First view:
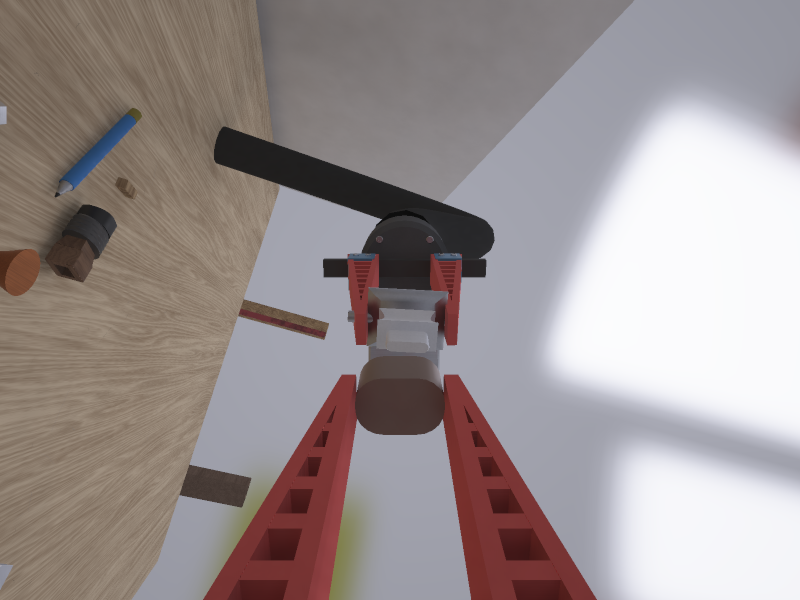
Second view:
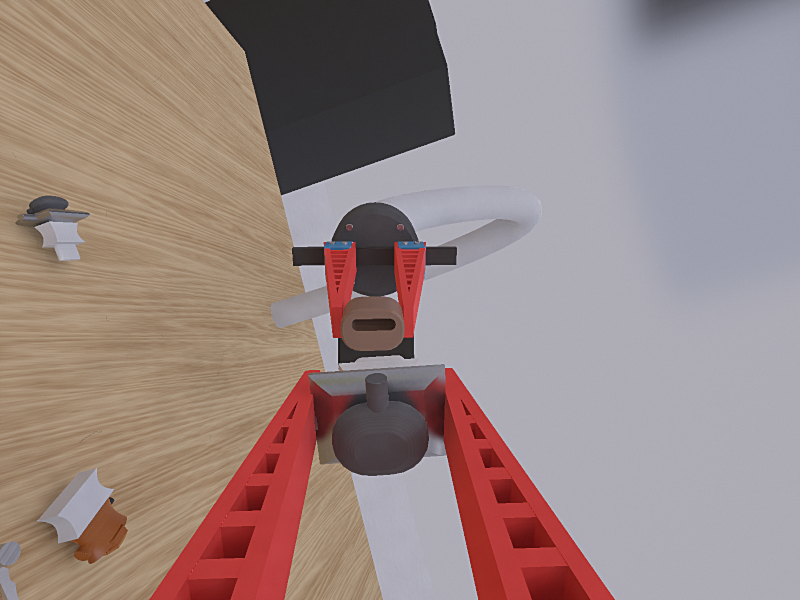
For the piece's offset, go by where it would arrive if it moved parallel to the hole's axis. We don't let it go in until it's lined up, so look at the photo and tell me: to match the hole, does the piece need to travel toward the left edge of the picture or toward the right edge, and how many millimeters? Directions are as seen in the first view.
Toward the left edge, 2 mm

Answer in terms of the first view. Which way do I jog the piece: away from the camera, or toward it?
away

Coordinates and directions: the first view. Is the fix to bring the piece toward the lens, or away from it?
Away from the lens, 1 mm.

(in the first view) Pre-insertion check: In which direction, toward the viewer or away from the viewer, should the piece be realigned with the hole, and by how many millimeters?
Away from the viewer, 1 mm
